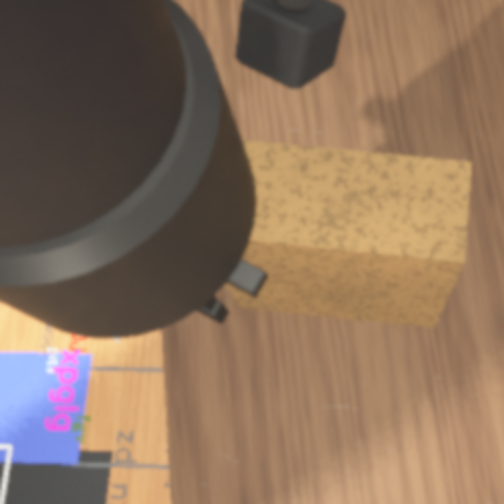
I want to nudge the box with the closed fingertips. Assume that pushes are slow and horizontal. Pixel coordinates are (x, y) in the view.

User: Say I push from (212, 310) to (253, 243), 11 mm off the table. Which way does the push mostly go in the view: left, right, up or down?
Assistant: up

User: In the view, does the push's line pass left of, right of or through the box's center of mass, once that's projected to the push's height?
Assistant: Left of it

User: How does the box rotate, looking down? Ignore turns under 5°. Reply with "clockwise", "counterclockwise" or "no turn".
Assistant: clockwise
